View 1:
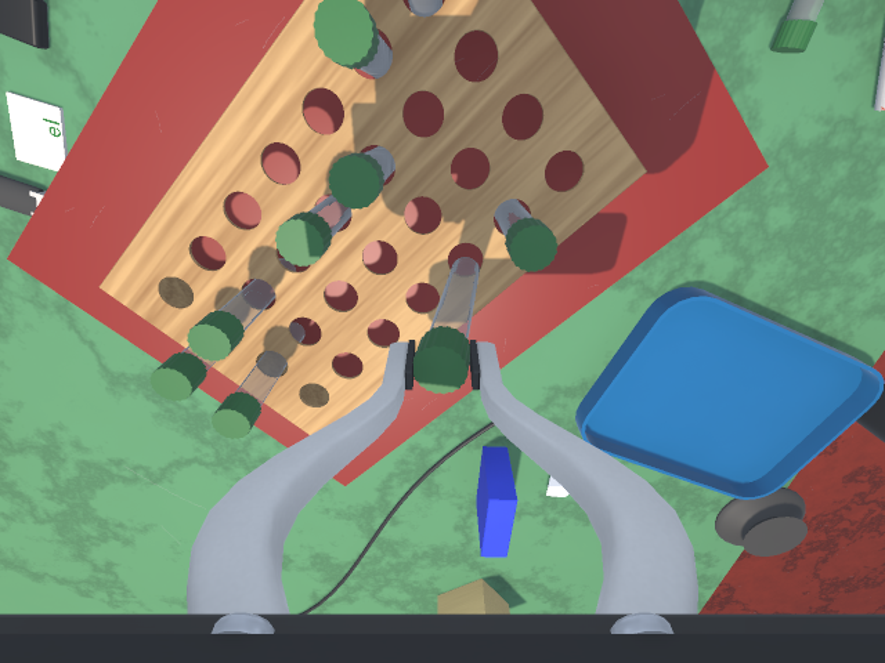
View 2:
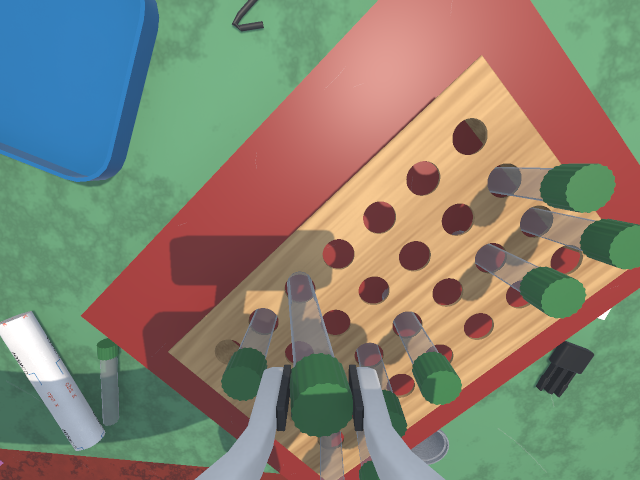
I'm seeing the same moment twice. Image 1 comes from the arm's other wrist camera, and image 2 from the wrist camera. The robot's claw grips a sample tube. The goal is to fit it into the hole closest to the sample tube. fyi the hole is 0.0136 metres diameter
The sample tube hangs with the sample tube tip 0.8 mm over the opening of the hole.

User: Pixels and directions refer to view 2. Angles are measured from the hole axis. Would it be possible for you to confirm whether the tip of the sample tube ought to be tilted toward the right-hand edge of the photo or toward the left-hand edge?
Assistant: It ought to be tilted toward the right-hand edge.
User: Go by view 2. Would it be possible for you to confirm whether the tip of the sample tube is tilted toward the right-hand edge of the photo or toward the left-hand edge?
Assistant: It is tilted toward the left-hand edge.
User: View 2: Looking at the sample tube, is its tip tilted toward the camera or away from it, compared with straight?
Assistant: away
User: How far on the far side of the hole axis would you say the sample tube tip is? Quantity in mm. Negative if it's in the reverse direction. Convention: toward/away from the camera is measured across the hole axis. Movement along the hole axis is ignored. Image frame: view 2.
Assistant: -3
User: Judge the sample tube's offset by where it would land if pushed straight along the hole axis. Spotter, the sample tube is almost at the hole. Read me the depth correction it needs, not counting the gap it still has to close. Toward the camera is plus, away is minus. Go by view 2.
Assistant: -3 mm
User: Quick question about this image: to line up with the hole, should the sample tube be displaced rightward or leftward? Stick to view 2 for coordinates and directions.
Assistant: It should be displaced rightward.
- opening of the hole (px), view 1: (465, 260)
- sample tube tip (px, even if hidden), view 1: (465, 269)
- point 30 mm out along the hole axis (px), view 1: (470, 289)
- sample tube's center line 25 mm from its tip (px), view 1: (459, 295)
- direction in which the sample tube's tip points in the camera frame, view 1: [0.14, -0.47, 0.87]
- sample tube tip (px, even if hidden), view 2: (299, 282)
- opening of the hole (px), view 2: (300, 289)
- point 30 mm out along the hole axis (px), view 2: (294, 324)
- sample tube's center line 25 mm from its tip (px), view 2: (304, 308)
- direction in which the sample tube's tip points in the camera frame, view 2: [-0.14, -0.24, 0.96]
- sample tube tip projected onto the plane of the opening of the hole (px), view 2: (299, 281)
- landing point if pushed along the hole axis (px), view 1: (465, 269)
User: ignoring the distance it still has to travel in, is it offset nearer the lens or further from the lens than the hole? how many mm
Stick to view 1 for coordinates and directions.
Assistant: further from the lens, 3 mm
